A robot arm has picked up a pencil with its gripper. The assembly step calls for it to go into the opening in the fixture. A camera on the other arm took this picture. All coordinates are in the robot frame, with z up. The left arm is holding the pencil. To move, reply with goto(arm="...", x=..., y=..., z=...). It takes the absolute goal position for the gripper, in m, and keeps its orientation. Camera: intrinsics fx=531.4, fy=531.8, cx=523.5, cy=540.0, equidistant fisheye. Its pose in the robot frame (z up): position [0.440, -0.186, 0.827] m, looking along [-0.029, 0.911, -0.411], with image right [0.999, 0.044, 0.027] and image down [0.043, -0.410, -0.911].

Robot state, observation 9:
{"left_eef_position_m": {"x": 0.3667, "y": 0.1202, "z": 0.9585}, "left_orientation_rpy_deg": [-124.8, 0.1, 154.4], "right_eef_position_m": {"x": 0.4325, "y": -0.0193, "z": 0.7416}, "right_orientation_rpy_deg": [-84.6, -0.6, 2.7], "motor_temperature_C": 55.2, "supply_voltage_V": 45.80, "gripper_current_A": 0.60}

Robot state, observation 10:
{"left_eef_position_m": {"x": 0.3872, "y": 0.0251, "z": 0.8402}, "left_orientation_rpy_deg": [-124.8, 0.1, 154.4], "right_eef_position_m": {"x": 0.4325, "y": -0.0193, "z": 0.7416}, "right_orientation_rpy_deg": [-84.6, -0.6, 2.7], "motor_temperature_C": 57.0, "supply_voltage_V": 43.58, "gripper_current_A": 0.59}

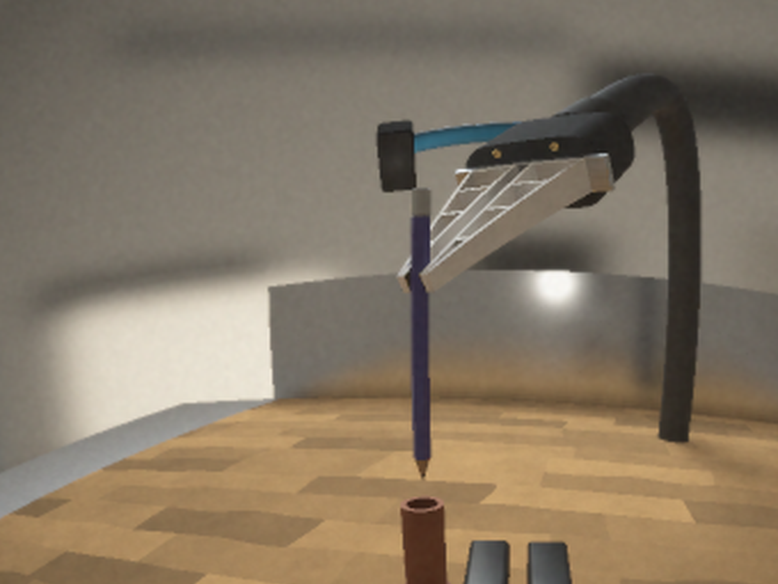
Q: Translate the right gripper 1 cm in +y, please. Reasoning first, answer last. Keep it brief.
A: Now at {"x": 0.4325, "y": -0.0193, "z": 0.7416}
Move by {"x": 0.0000, "y": 0.0100, "z": 0.0000}
x: 0.4325 + 0.0000 = 0.4325
y: -0.0193 + 0.0100 = -0.0093
z: 0.7416 + 0.0000 = 0.7416
So: goto(arm="right", x=0.4325, y=-0.0093, z=0.7416)
